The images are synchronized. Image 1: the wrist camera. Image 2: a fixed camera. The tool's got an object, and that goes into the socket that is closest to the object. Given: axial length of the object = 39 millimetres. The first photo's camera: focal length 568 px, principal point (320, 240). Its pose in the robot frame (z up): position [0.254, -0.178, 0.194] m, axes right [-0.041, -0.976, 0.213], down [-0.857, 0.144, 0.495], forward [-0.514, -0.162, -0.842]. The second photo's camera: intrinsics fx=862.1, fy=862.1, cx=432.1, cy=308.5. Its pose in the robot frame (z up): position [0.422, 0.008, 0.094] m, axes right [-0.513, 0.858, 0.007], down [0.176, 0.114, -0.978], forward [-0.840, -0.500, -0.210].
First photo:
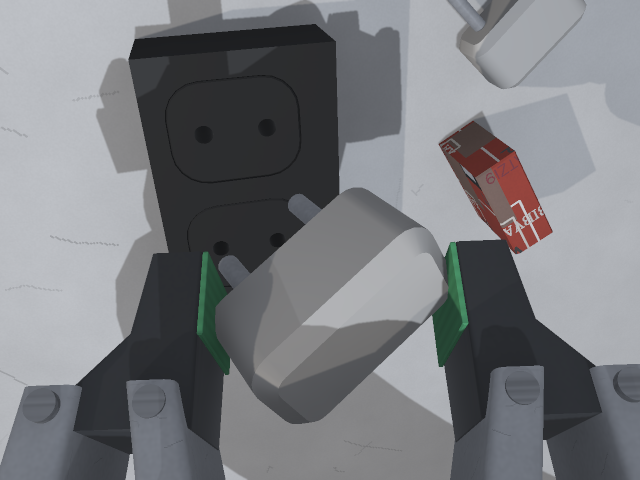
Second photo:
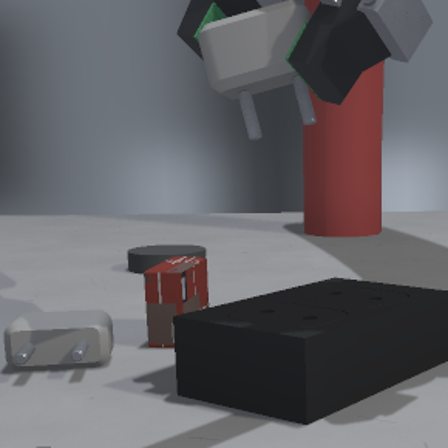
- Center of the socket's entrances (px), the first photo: (235, 131)
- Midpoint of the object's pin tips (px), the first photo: (261, 232)
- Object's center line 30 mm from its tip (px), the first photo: (339, 309)
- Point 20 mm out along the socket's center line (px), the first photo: (242, 155)
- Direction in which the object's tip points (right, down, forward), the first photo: [-0.51, -0.44, 0.74]
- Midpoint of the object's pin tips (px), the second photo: (283, 131)
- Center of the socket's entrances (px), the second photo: (288, 314)
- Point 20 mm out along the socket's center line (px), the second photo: (286, 257)
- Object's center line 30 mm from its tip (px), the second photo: (260, 43)
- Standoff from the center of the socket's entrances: 63 mm
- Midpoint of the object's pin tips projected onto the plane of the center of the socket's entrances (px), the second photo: (288, 314)
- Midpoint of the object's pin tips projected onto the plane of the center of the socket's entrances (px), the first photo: (235, 131)

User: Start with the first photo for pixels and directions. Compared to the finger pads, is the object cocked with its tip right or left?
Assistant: Left

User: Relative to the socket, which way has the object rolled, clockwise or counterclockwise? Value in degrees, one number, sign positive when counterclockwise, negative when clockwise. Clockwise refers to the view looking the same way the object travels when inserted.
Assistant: 29

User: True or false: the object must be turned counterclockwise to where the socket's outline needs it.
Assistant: False

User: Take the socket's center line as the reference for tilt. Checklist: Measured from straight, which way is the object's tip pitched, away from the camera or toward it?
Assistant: The tip is pitched 4° toward the camera.

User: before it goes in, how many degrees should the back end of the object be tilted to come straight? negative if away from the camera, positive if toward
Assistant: +4°

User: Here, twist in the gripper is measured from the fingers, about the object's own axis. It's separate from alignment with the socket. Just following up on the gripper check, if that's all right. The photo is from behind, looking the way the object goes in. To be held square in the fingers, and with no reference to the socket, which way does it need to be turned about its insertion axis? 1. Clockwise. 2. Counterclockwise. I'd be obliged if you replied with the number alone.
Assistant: 1

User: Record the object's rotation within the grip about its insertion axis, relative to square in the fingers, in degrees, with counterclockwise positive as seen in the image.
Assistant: +28°

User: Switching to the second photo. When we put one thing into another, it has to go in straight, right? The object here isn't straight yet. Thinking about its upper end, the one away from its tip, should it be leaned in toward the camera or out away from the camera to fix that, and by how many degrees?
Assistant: In toward the camera, 13 degrees.

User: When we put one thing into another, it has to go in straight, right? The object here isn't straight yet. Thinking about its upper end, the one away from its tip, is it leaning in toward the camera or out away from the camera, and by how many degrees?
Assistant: Out away from the camera, 13 degrees.
